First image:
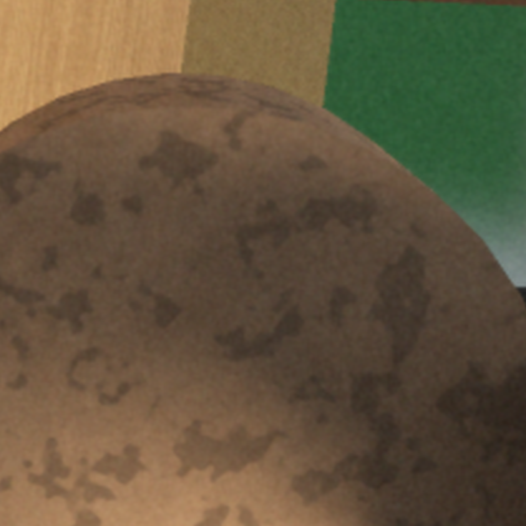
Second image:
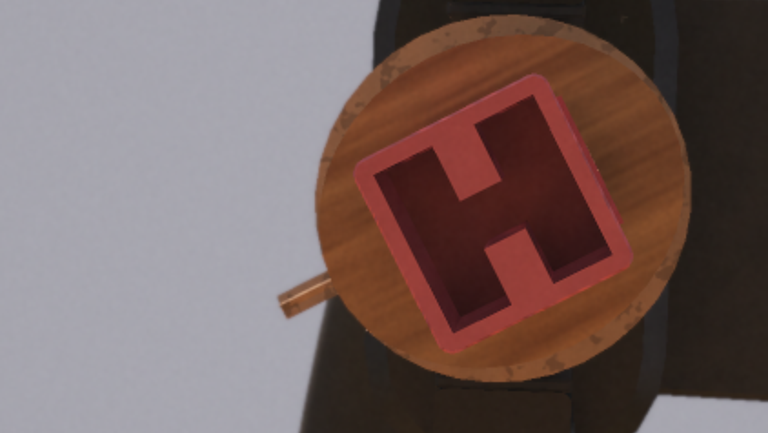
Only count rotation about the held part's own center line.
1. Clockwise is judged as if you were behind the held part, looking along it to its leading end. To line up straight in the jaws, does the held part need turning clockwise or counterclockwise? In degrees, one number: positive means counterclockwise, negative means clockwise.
28
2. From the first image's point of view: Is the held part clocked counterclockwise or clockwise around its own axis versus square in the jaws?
Clockwise
